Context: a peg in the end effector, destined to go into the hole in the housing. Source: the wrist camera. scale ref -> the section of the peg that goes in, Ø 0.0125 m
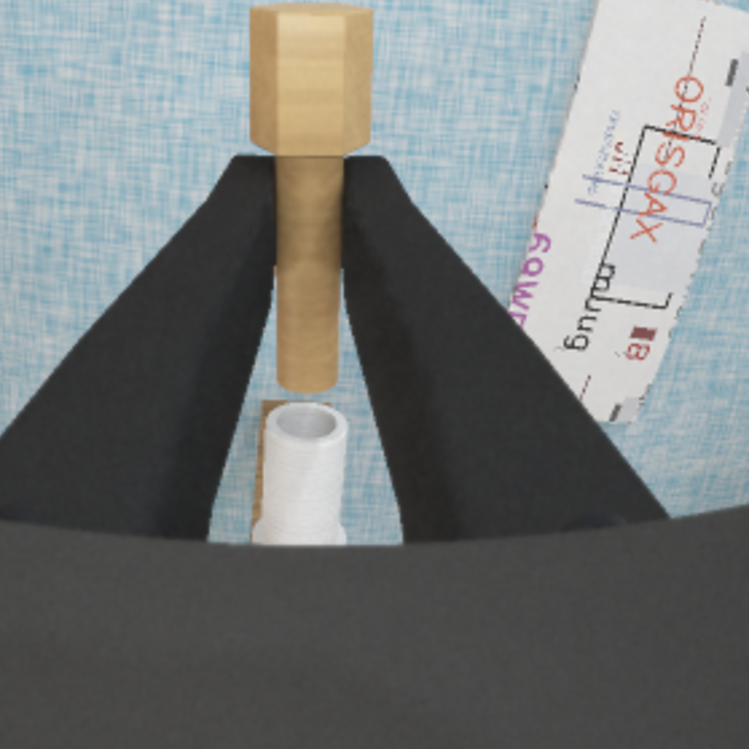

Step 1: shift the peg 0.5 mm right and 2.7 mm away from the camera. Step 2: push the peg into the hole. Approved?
Not yet. Tilt the peg's rear end 3 degrees right, pivoting on its tip. Then make that move, and slide it straight in.
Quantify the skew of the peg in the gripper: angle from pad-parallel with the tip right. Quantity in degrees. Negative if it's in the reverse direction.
0
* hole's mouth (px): [306, 422]
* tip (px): [307, 377]
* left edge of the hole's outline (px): [276, 420]
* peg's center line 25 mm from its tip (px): [308, 267]
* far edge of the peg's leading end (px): [308, 362]
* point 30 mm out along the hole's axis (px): [315, 297]
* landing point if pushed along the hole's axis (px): [304, 429]
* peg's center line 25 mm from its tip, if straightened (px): [314, 265]
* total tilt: 3 degrees
